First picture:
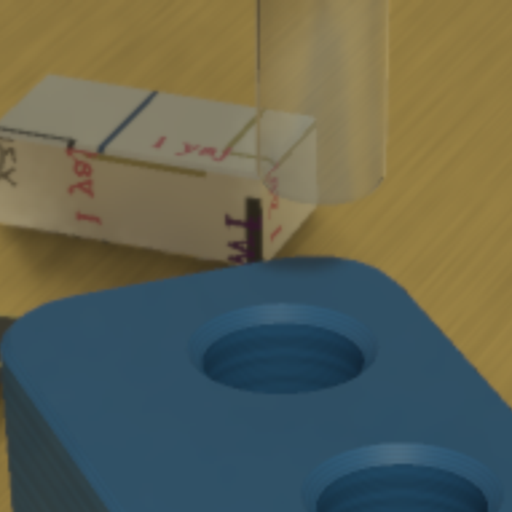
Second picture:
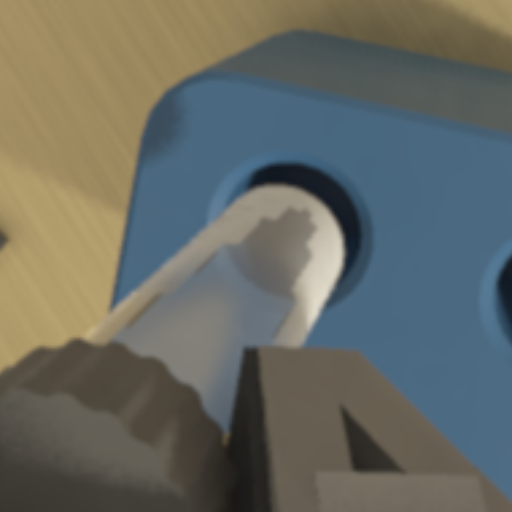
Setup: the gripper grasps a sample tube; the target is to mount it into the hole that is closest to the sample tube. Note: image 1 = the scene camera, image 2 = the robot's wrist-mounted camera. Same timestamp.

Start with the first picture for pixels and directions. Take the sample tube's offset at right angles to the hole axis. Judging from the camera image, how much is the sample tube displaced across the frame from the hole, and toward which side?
3.8 mm toward the right
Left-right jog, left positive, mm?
3.8 mm
